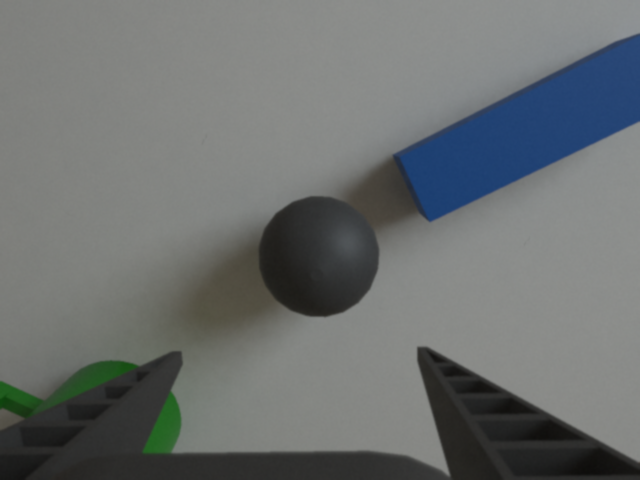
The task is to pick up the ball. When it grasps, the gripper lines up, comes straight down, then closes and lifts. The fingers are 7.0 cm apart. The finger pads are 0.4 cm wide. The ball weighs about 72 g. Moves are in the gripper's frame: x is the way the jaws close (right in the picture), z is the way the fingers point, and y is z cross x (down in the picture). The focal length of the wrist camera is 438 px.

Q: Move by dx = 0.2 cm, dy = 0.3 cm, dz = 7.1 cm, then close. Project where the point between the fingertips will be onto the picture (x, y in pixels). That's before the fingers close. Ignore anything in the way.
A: [313, 285]

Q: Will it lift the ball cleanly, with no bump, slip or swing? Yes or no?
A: No
